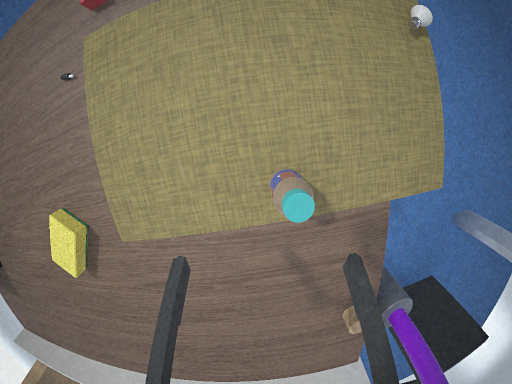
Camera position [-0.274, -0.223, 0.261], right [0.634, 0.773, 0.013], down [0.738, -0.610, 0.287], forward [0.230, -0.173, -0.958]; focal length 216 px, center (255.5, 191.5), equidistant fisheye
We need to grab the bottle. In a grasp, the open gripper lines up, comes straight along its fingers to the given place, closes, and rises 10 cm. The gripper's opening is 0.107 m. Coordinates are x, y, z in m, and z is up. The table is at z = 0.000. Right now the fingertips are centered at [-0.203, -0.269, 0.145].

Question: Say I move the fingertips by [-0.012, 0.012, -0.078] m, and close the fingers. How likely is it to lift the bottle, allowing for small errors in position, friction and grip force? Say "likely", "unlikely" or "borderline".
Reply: borderline
